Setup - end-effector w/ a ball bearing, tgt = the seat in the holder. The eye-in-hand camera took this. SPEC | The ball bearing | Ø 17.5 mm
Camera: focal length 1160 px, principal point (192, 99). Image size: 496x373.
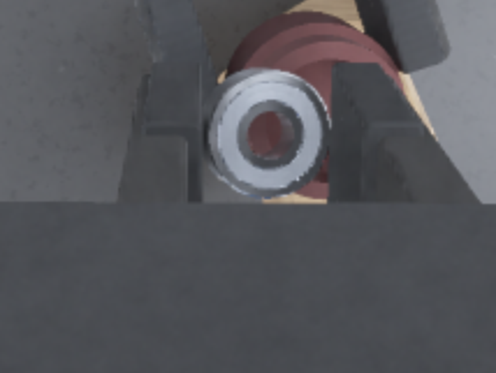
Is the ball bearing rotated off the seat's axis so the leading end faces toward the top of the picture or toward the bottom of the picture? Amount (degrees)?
Down, 6°
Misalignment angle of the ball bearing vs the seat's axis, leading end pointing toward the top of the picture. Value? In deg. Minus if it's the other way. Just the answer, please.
-6
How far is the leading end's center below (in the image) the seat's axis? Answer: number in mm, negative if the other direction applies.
+0.2
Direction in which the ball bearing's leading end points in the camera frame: [-0.22, -0.09, 0.97]
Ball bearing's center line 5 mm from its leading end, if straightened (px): (263, 138)
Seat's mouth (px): (329, 121)
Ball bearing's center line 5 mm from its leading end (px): (269, 134)
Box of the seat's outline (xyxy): [266, 59, 391, 182]
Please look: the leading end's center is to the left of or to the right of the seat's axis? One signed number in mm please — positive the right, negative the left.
-10.6
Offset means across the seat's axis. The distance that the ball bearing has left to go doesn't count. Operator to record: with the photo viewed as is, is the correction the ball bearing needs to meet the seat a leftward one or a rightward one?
Rightward
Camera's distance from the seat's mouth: 16.7 cm
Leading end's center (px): (258, 130)
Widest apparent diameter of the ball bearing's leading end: 125 px
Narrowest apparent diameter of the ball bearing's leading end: 119 px
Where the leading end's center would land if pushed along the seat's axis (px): (255, 124)
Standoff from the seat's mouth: 3.8 mm
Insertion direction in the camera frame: [-0.07, -0.20, 0.98]
